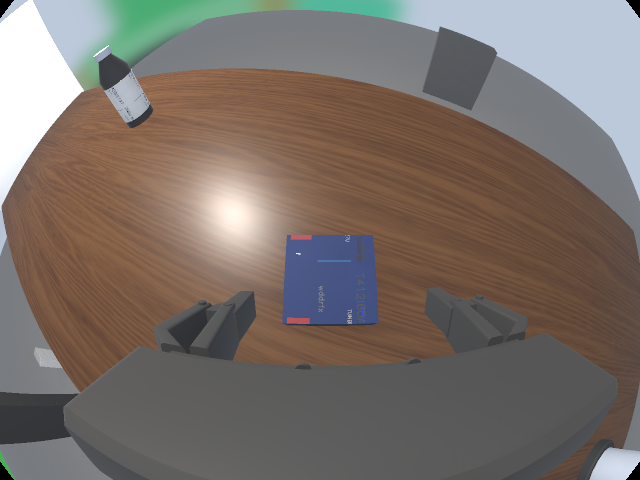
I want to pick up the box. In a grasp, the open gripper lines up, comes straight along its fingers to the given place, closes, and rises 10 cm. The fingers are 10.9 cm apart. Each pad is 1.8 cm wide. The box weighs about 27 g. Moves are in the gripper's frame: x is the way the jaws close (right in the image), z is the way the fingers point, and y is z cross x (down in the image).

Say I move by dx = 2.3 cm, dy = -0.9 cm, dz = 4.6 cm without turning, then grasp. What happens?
A finger hits the box on the way in.
